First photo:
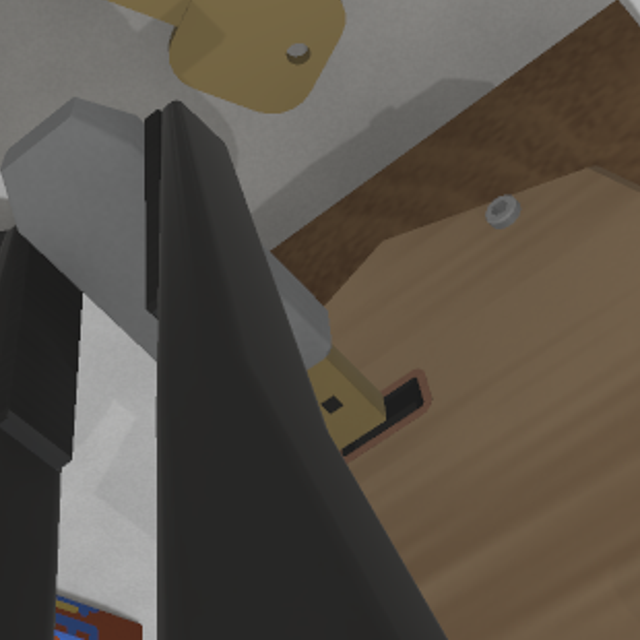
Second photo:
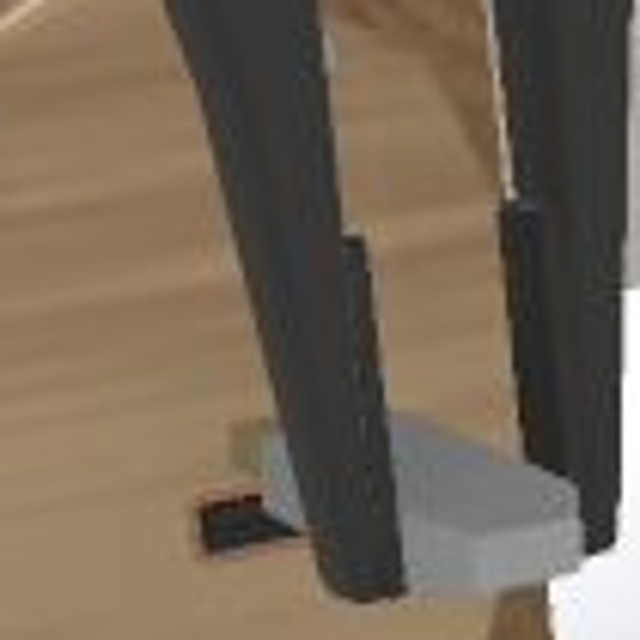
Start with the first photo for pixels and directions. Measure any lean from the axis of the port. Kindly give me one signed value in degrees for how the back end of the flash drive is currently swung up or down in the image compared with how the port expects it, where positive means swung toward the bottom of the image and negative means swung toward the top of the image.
-3°
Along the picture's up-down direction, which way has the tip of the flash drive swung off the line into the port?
Downward
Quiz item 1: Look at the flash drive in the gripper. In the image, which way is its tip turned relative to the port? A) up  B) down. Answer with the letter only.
B
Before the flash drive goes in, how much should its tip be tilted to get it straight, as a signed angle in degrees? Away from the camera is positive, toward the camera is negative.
+4°
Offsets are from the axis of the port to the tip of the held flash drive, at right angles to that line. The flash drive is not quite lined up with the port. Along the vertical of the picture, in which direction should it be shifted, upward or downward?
Upward
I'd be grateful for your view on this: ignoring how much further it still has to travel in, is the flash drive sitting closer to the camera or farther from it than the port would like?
closer
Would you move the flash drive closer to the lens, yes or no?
No
